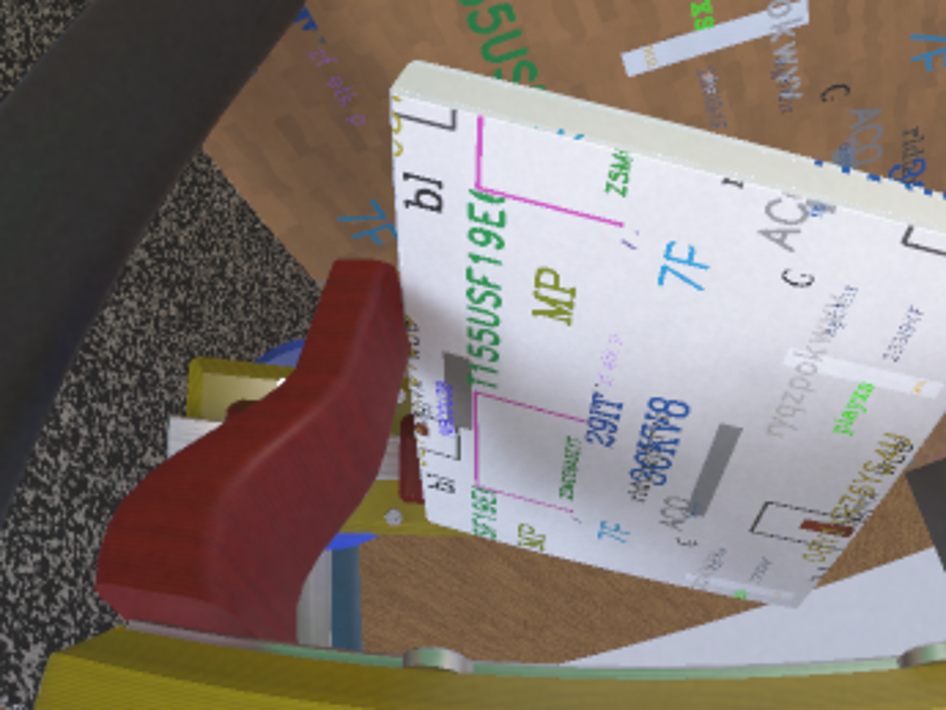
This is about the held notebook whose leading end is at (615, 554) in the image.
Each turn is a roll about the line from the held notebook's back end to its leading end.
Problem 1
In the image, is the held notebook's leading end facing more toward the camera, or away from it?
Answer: Away

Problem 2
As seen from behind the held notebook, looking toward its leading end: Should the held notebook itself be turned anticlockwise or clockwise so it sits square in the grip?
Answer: Anticlockwise

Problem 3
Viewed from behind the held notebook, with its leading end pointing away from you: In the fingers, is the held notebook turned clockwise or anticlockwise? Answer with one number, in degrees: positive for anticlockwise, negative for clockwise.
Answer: -10

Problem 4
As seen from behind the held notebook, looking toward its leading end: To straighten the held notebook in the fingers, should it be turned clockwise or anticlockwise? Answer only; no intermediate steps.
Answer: Anticlockwise

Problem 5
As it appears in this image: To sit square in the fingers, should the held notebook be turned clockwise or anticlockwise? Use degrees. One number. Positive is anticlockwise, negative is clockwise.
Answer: +10
